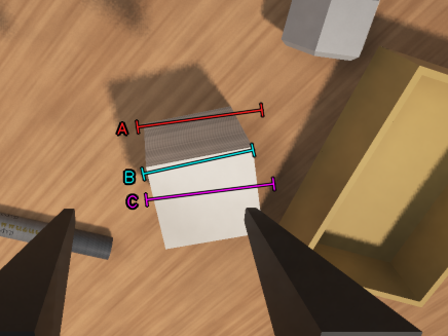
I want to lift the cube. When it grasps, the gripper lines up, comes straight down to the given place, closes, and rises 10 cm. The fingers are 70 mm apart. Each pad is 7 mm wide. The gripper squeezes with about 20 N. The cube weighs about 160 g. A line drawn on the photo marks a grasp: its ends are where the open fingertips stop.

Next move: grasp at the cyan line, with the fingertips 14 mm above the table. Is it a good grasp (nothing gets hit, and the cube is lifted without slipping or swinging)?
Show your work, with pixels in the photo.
Open fingertips: (143, 173) and (253, 150)
Way in: clear.
The fingers overlap it by 41 mm from their tips.
Width at the pads: 55 mm
Once gripped, the pads press on it head-on.
Weight: about 160 g
Center of mass: (199, 174), 1 mm horizontally from the middle of where it's gripped
The pads can hold that.
Answer: Yes.
